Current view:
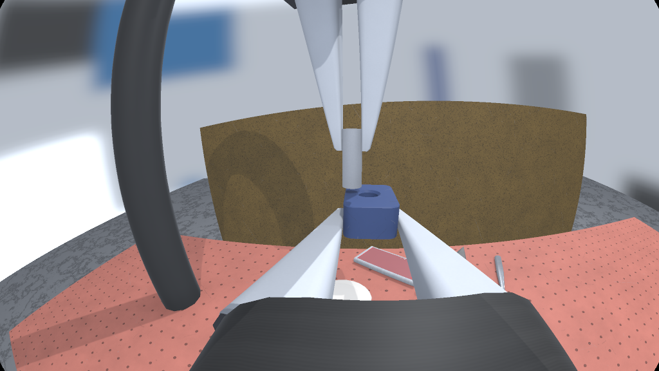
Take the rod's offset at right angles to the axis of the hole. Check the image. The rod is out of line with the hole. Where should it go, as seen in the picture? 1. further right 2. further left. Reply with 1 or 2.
1
